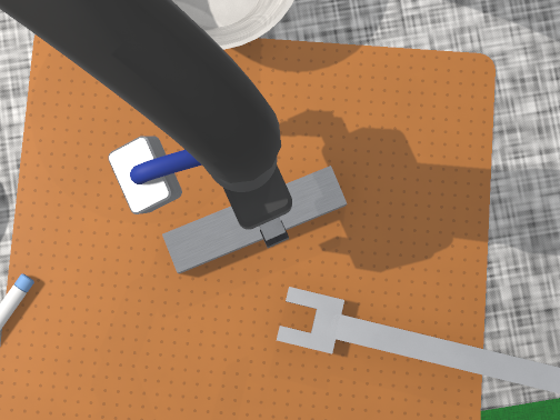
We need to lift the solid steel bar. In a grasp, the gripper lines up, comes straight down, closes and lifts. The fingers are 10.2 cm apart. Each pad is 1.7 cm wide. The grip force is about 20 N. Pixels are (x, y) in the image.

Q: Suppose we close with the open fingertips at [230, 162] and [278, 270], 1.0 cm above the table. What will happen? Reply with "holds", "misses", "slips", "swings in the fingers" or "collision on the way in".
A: holds
